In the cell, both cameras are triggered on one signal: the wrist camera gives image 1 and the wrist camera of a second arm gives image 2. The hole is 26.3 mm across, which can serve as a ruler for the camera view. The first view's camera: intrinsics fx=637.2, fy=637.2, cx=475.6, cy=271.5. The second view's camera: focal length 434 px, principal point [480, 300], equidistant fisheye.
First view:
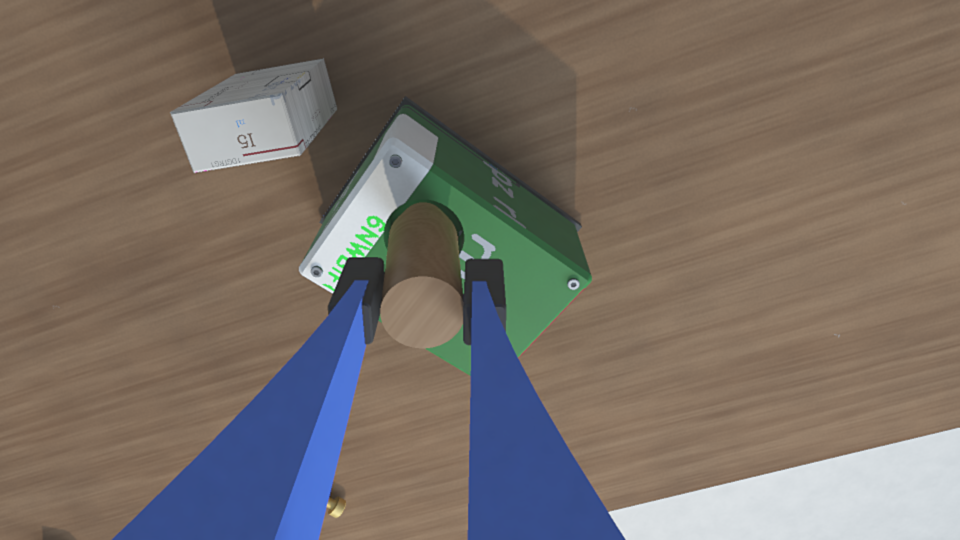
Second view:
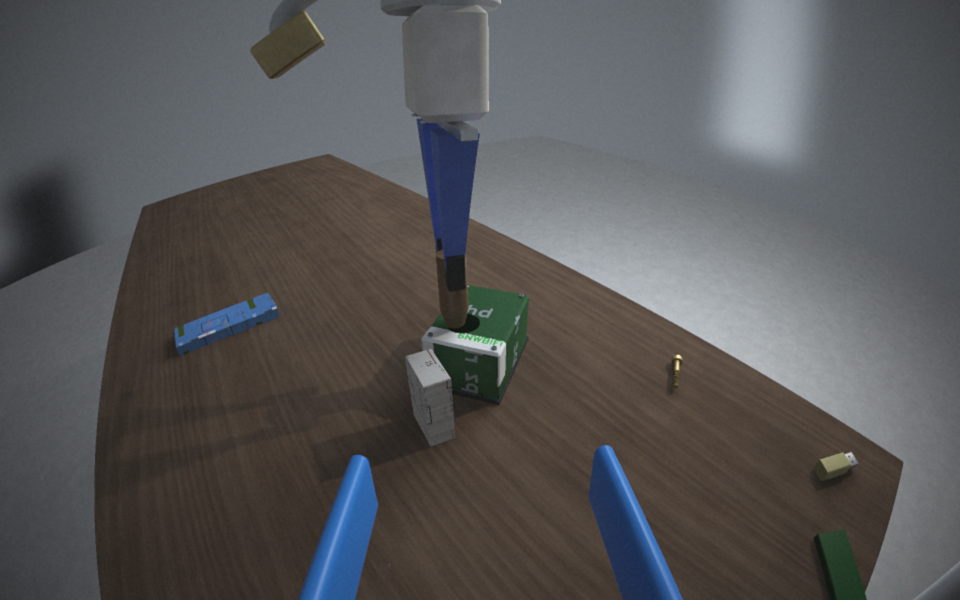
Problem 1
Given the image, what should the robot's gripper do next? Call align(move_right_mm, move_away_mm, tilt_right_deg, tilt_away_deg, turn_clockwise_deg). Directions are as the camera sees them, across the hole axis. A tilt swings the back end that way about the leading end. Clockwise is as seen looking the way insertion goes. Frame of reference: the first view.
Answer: align(1.0, 5.3, -4, 1, 0)
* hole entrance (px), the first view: [423, 237]
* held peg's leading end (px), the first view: [423, 222]
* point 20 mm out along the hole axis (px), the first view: [418, 265]
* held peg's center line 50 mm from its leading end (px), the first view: [422, 303]
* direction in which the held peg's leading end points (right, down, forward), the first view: [-0.07, -0.47, 0.88]
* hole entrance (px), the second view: [462, 322]
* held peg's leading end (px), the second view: [455, 323]
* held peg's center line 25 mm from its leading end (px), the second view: [453, 292]
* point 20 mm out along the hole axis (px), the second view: [461, 299]
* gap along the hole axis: 0.7 mm
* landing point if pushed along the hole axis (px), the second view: [455, 324]
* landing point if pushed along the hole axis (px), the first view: [423, 221]

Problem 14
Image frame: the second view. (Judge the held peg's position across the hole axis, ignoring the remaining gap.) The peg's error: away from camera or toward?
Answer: Toward the camera.

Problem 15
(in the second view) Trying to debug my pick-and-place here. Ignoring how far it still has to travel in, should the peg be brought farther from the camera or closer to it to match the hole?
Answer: Farther
